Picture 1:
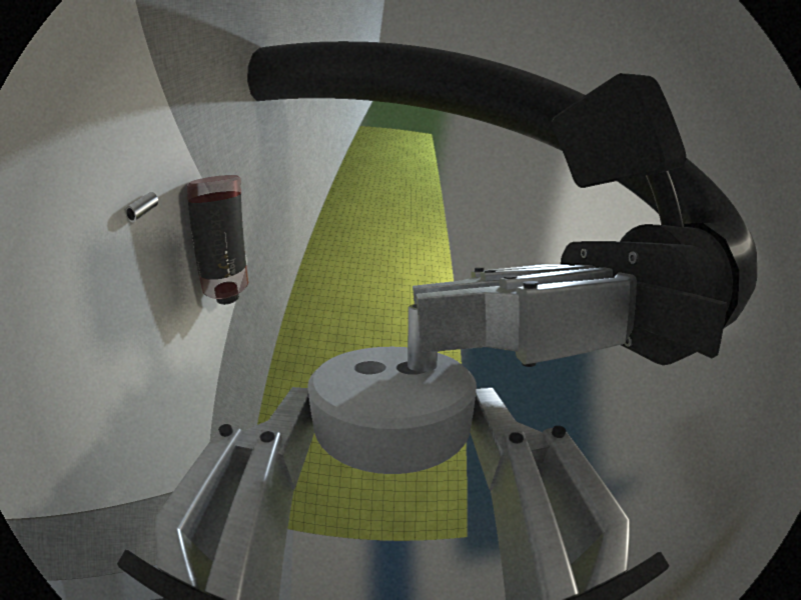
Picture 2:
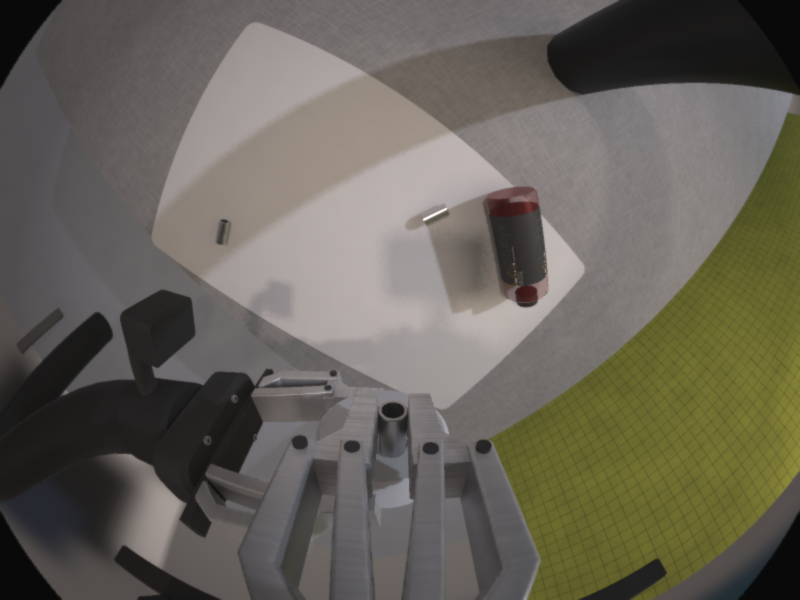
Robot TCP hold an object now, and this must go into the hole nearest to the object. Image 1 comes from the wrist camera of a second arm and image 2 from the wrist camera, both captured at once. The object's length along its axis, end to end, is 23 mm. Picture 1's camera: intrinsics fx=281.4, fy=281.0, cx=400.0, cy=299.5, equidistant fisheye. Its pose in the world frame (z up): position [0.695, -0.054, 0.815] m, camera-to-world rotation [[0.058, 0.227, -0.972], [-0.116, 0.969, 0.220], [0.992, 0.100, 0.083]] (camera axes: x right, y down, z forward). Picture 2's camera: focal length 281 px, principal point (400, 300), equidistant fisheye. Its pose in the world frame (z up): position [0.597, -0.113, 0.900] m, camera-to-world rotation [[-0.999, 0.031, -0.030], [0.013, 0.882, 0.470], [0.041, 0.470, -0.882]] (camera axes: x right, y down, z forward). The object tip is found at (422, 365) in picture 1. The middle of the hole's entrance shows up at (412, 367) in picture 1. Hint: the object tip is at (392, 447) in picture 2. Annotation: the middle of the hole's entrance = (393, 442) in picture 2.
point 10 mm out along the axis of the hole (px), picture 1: (412, 343)
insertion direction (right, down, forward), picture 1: [-0.01, 0.98, 0.19]
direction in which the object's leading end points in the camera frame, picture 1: [-0.01, 0.98, 0.19]
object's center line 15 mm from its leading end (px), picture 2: (392, 424)
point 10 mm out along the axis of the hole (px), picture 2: (393, 427)
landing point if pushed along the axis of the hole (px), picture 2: (392, 449)
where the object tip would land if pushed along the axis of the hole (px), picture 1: (422, 367)
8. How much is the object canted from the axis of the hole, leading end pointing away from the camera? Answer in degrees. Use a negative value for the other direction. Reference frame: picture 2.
0
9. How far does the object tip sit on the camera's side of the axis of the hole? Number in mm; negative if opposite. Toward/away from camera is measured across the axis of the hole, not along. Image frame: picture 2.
3.7
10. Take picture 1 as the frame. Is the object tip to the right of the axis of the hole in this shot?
yes
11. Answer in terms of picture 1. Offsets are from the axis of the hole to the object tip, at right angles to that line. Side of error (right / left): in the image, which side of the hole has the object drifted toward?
Right
